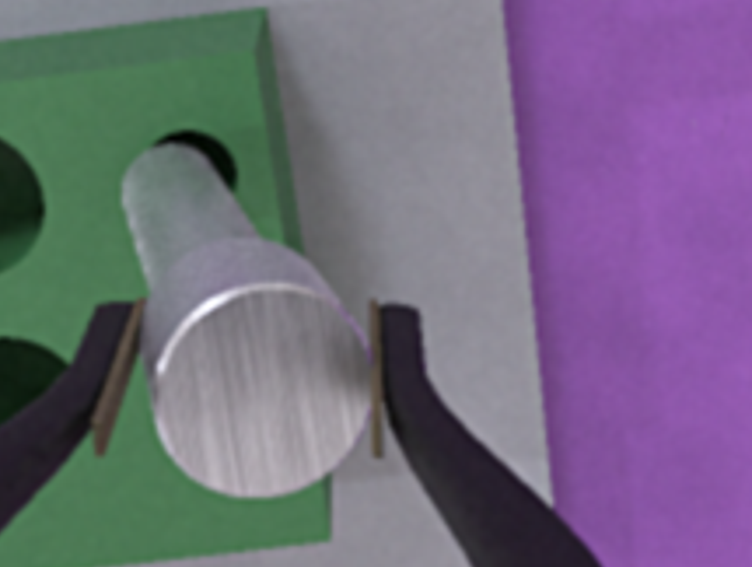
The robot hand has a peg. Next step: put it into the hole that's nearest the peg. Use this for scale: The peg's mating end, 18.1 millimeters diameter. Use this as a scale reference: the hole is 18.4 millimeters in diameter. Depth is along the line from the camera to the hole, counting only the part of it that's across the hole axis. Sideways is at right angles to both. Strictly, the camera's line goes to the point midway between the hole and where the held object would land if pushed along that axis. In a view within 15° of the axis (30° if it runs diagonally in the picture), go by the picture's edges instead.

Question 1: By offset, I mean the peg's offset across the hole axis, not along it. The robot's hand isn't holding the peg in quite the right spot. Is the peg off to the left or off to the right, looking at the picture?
It's off to the left.
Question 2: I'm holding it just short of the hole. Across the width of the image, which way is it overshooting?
To the left.
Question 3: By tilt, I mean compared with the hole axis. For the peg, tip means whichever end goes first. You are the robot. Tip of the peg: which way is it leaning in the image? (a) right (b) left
b
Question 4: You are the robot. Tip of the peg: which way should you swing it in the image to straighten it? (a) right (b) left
a
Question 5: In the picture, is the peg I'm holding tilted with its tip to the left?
Yes
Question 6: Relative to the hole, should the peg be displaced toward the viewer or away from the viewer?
Toward the viewer
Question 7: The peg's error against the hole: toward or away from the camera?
Away
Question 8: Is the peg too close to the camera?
No.
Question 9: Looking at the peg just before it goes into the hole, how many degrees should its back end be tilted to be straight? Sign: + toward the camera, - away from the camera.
-12°
